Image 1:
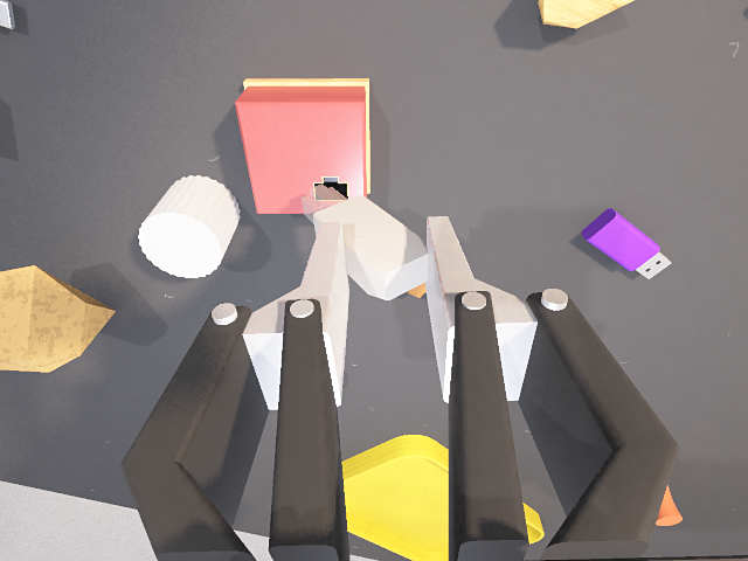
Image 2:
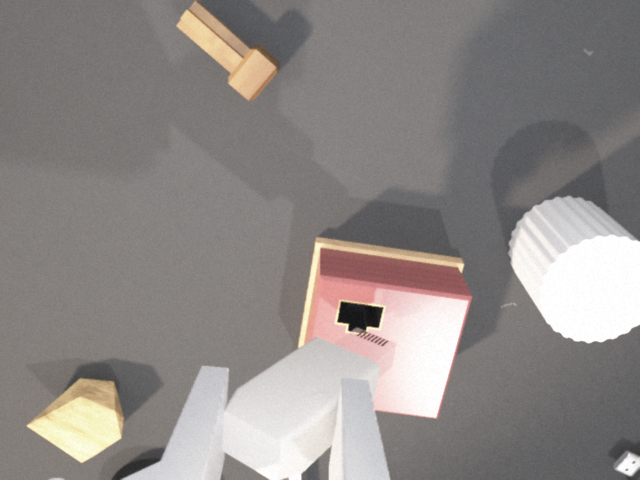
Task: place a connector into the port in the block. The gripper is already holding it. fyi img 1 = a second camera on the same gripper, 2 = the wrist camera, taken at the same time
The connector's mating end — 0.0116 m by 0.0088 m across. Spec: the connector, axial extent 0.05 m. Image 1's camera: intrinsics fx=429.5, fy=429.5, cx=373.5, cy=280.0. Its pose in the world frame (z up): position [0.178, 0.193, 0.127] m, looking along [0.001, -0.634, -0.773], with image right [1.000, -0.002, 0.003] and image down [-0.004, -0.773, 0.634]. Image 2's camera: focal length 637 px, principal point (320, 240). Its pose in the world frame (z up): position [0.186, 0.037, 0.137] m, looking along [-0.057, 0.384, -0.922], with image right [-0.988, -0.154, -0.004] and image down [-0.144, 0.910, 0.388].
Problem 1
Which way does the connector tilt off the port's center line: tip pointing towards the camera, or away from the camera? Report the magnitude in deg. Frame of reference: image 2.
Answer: away, 10°

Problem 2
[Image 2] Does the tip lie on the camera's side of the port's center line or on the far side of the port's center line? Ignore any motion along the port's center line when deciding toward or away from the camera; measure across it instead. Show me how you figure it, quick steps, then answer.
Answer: Image 2: tip at (374, 346), port at (360, 314)
Image 1: tip at (317, 200), port at (331, 191)
Let g be the gap along the axis, d the offset away from image 2's camera, and s the offset to the right in image 2
s ≈ 2.8 mm
In image 2 it looks 8.3 mm out along the axis: 0.5 g + 0.87 d - 0.01 s = 8.3
In image 1 it looks 3.7 mm out along the axis: 0.47 g - 0.78 d + 0.42 s = 3.7
Solving: g = 10.9 mm, d = 3.3 mm
=> far side

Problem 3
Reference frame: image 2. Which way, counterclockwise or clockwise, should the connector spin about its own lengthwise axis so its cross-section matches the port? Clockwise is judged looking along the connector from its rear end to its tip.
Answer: clockwise

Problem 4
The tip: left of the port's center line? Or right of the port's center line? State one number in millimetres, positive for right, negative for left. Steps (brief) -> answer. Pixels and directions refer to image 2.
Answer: Tip at (374, 346), port at (360, 314)
Gap along the axis ≈ 10.9 mm
Pushed straight in, it lands at (371, 324)
Its miss has a component of 10.5 px right
Scale that way ≈ 3.7 px/mm
Offset = 10.5 / 3.7 = 2.8 mm
=> +2.8
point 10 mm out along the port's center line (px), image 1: (329, 205)
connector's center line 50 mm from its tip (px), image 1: (407, 276)
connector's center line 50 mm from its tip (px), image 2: (250, 444)
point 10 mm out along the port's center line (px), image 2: (362, 334)
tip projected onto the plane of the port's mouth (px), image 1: (320, 185)

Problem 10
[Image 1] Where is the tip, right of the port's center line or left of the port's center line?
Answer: left
